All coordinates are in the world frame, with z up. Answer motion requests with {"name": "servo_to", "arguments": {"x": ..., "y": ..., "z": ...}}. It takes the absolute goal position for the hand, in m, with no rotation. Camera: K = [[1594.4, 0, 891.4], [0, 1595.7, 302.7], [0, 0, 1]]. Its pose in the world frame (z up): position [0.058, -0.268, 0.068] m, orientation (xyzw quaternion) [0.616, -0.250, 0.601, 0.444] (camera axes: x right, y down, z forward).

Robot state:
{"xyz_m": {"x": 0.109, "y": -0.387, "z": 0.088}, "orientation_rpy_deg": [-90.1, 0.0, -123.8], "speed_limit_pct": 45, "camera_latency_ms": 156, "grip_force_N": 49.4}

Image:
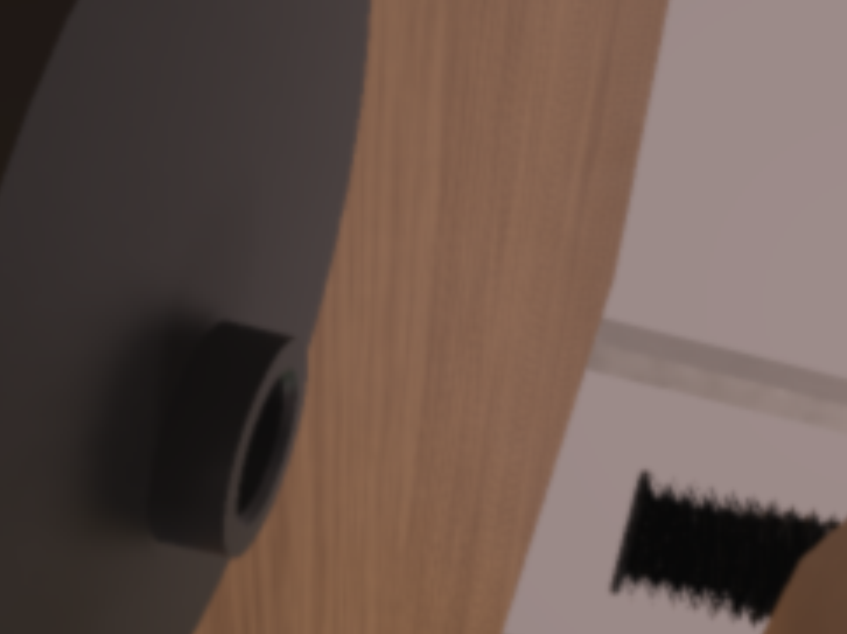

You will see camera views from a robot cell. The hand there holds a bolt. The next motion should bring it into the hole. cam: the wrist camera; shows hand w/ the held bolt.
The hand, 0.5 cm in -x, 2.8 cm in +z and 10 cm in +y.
{"name": "servo_to", "arguments": {"x": 0.104, "y": -0.287, "z": 0.116}}

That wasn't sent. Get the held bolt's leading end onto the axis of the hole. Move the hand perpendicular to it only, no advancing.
{"name": "servo_to", "arguments": {"x": 0.109, "y": -0.387, "z": 0.088}}
